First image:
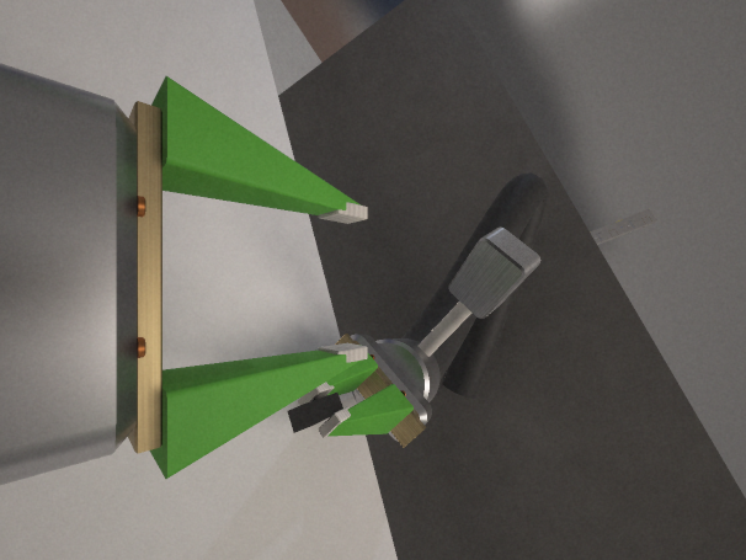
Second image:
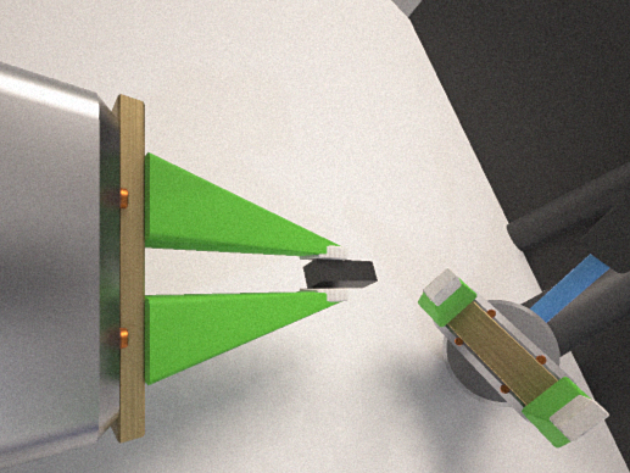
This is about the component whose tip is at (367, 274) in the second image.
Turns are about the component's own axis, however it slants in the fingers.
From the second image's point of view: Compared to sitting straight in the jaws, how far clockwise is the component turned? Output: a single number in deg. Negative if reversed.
-20
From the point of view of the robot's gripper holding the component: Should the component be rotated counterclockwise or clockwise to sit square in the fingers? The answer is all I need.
Clockwise
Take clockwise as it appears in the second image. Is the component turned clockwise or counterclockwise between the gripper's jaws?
Counterclockwise
